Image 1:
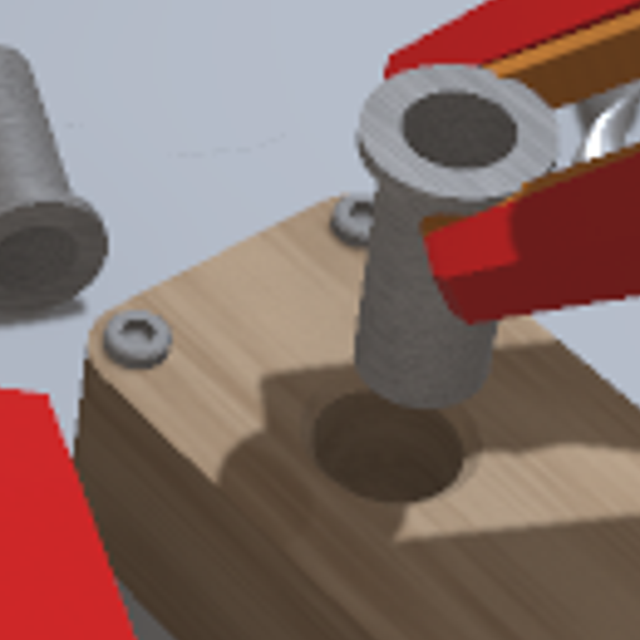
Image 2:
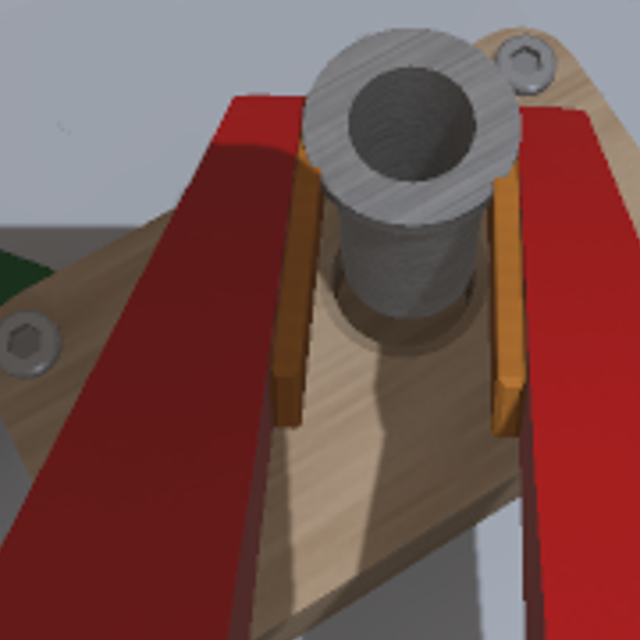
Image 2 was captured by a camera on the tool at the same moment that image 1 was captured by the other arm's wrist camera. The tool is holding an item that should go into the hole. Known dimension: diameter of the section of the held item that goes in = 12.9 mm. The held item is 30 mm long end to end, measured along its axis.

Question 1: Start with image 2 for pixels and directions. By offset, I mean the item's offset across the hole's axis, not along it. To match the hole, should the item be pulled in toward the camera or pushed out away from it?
Pushed out
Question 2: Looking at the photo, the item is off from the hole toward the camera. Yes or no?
Yes
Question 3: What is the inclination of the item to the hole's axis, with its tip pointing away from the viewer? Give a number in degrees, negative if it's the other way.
-4
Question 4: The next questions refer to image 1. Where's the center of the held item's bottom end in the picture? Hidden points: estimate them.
(421, 358)
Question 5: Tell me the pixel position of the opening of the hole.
(390, 435)
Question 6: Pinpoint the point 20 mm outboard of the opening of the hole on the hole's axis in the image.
(426, 292)
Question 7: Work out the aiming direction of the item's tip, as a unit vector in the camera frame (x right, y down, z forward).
[0.03, 0.68, 0.73]
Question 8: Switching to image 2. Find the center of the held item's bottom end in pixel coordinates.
(408, 254)
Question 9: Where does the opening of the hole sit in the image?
(403, 272)
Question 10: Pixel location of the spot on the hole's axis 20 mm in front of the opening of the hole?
(405, 210)
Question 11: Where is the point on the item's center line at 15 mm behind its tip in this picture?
(410, 194)
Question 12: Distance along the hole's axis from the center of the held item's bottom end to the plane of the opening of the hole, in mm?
10.5 mm
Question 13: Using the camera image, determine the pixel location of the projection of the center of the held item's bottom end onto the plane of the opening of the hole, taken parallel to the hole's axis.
(407, 284)
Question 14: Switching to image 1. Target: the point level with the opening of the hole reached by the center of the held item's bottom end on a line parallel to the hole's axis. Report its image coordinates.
(402, 432)
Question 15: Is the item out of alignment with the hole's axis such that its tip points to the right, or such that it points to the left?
Right
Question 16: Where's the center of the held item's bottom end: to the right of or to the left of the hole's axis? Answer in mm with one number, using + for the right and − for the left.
+1.1
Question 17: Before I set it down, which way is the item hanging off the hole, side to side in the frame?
Right
